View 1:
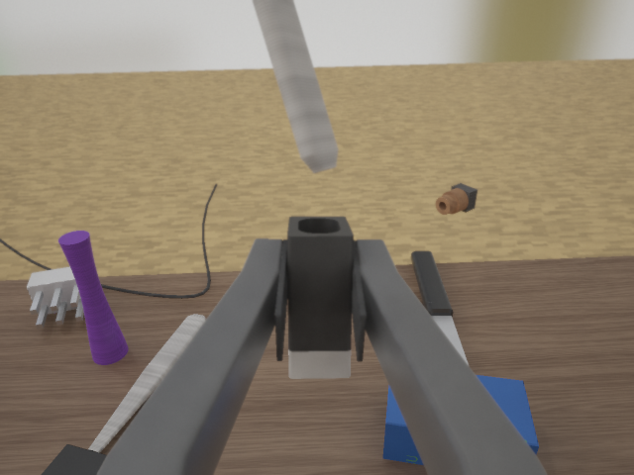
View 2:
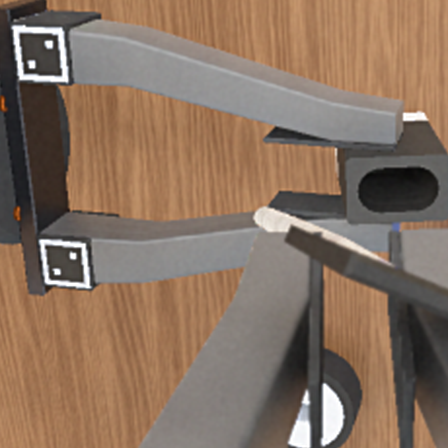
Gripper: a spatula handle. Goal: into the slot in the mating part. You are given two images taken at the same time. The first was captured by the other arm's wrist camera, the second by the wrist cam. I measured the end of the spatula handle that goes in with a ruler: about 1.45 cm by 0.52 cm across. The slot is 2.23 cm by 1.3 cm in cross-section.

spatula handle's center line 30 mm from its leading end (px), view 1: [286, 44]
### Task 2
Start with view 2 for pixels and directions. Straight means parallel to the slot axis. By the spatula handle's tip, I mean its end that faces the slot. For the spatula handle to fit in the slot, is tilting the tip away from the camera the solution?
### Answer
No
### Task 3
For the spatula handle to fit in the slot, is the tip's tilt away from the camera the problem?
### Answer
Yes
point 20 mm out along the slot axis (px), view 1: [319, 161]
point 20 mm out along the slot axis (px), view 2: [408, 216]
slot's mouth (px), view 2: [398, 189]
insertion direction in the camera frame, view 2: [-0.08, -0.37, 0.92]
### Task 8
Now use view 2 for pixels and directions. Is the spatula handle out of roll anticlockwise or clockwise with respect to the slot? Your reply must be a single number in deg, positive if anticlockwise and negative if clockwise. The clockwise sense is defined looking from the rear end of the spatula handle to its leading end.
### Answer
-26
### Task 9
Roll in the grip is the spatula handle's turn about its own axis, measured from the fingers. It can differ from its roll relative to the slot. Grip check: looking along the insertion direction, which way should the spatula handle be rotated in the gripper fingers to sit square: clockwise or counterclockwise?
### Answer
Counterclockwise
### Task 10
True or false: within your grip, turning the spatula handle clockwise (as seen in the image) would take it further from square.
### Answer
True
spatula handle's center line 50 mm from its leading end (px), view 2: [314, 239]
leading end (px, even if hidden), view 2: [280, 223]
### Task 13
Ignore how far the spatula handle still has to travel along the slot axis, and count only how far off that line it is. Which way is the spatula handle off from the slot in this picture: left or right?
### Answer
left
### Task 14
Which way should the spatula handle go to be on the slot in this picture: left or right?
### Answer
right
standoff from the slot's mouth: 20.6 mm
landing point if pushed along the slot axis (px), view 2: [279, 195]
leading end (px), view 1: [325, 170]
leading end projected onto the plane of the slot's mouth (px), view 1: [324, 253]
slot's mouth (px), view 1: [318, 225]
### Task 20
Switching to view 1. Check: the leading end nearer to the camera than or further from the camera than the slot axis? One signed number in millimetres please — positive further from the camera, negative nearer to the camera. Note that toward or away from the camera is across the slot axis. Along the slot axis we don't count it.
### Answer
-32.5
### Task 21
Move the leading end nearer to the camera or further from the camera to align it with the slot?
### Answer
further
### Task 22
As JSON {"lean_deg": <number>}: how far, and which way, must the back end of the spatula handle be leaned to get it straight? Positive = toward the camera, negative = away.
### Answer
{"lean_deg": 7}
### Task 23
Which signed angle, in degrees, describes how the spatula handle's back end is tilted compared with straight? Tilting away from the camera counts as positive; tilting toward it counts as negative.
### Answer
+7°
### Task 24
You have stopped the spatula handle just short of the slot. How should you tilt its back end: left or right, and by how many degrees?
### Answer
Right, 17°
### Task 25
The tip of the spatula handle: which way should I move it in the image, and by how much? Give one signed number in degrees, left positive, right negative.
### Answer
17°
